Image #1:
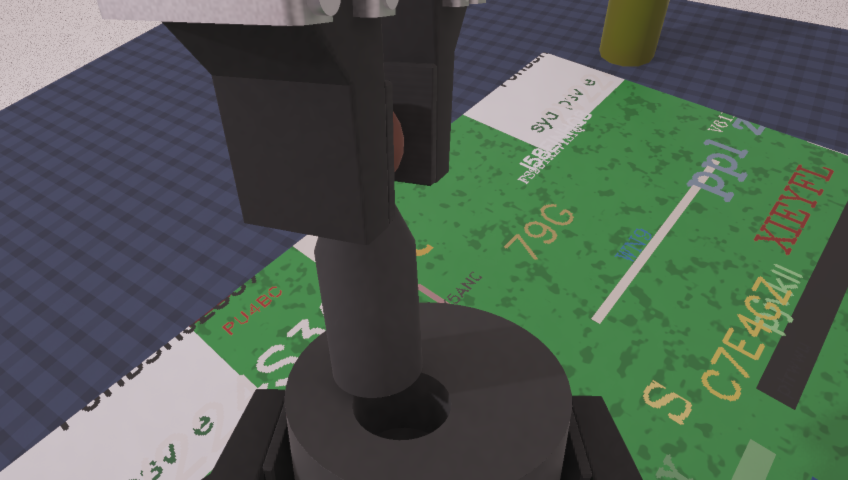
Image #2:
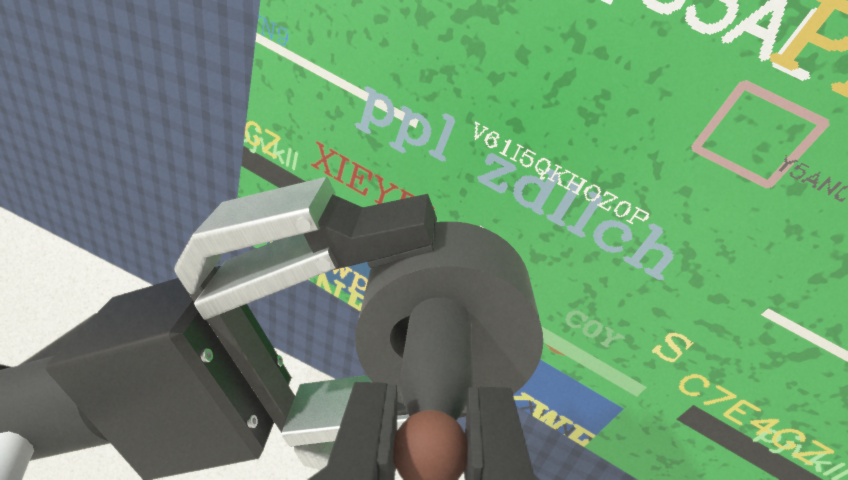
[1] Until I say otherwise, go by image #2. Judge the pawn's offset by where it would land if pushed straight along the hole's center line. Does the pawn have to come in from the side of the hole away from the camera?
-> No
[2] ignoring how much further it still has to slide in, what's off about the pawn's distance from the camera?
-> it's too close
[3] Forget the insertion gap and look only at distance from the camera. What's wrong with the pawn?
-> Too close to the camera.
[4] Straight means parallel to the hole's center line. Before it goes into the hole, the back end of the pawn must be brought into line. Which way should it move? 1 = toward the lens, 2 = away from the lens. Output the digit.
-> 2
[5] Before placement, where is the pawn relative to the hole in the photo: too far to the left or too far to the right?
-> It's too far to the right.
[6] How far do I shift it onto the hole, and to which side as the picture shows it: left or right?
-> 6.0 mm to the left
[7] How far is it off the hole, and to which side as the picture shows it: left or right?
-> 6.0 mm to the right
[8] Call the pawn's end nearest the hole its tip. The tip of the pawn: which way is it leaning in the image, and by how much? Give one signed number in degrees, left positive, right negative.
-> -2°
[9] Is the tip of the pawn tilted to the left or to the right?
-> The tip is tilted to the right.
